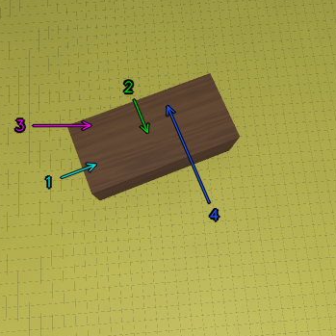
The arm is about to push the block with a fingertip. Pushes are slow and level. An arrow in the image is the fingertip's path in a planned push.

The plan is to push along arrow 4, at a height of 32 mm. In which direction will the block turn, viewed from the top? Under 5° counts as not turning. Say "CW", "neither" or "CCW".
CCW
